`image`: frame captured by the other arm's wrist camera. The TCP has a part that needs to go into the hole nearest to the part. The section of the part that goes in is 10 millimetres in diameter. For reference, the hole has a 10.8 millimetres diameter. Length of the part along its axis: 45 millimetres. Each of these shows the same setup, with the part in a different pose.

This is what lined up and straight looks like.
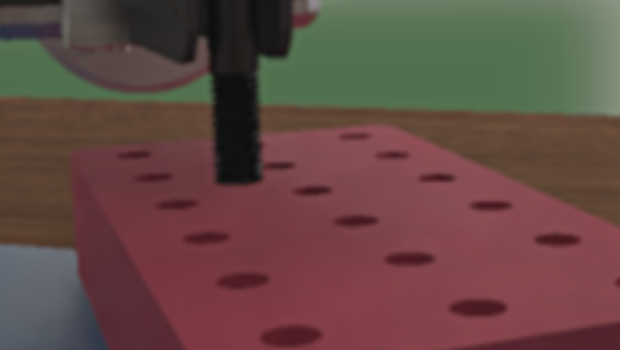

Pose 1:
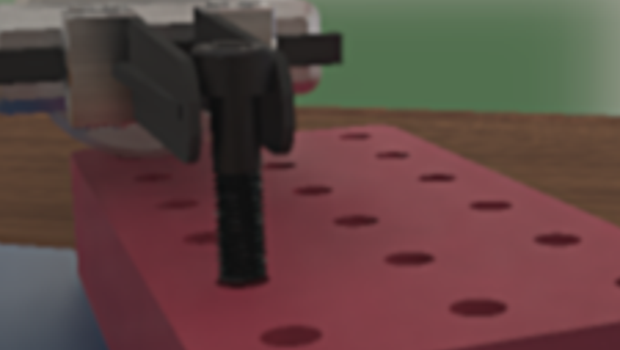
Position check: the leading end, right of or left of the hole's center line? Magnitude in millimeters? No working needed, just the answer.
0.0 mm
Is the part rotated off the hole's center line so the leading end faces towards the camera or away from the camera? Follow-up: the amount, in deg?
0 degrees
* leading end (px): (242, 275)
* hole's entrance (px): (243, 280)
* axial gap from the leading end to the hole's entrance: 1.0 mm

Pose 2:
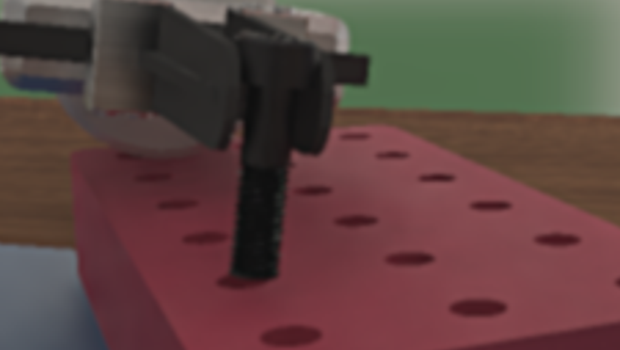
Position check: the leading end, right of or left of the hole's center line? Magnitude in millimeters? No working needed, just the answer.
2.0 mm right
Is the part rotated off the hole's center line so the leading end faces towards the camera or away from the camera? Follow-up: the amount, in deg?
2 degrees towards
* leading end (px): (253, 274)
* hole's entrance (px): (243, 280)
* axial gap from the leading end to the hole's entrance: 3.6 mm

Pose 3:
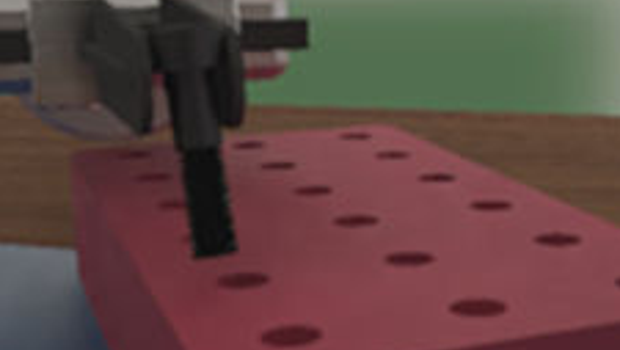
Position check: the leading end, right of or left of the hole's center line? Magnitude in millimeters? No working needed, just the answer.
5.0 mm left
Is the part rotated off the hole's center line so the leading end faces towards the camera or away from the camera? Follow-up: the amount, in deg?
7 degrees towards
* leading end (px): (215, 254)
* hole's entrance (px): (243, 280)
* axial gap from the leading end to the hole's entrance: 5.0 mm

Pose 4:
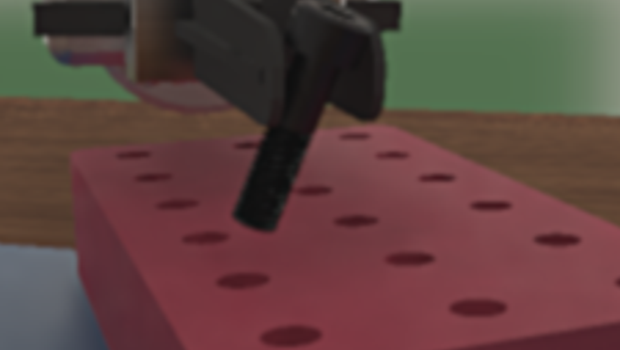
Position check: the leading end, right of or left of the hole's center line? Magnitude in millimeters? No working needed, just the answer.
2.5 mm right
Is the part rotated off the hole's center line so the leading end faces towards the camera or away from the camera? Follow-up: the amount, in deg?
6 degrees away
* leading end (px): (253, 222)
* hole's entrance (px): (243, 280)
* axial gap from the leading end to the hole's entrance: 10.6 mm

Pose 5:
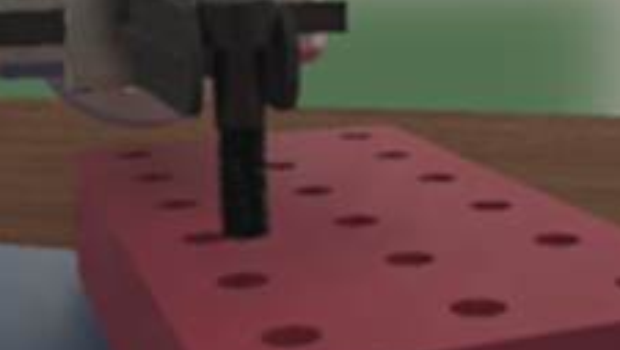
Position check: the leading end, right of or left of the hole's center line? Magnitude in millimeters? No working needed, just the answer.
0.8 mm right
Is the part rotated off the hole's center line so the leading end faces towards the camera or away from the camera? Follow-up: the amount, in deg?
0 degrees
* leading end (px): (245, 234)
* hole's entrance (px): (243, 280)
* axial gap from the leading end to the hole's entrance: 10.6 mm

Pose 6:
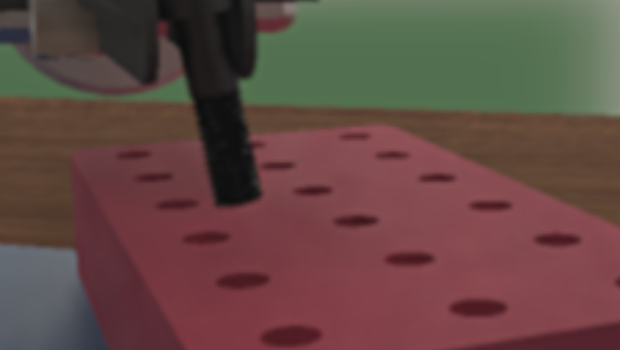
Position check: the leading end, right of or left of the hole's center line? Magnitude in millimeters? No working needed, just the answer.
0.2 mm left
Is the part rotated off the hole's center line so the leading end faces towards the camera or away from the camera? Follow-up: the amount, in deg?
1 degree away
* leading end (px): (238, 200)
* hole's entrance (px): (243, 280)
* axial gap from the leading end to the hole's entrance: 17.1 mm
